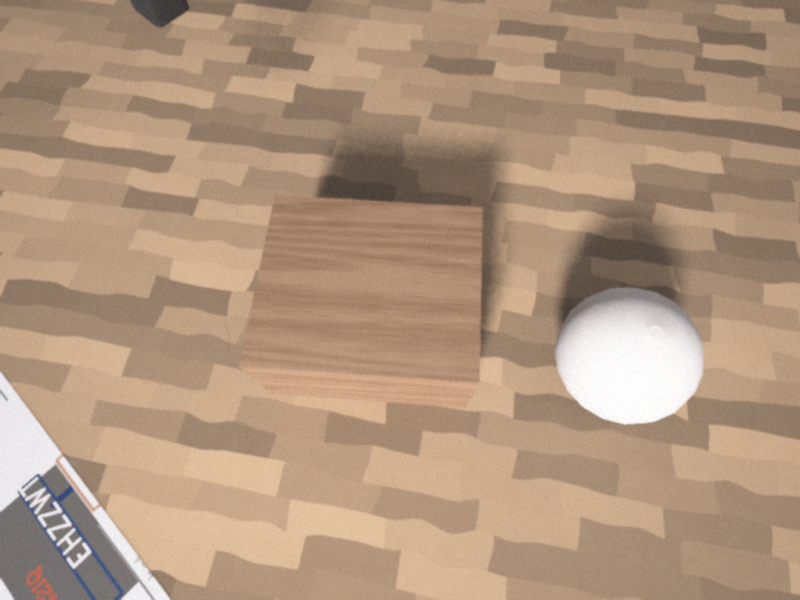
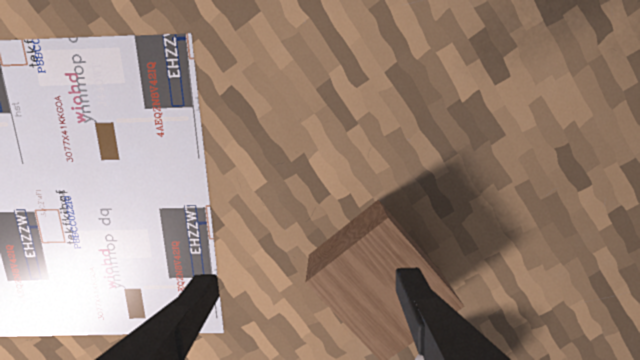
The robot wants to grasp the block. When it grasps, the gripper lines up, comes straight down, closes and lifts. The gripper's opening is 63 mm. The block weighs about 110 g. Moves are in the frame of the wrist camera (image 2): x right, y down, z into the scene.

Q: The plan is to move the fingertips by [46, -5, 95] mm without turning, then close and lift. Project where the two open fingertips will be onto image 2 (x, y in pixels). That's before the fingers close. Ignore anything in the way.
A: [334, 230] and [433, 227]

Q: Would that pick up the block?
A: No.

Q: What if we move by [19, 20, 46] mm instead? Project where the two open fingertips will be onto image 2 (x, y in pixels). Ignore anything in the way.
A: [285, 297] and [413, 294]

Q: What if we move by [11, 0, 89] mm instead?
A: [279, 241] and [381, 237]
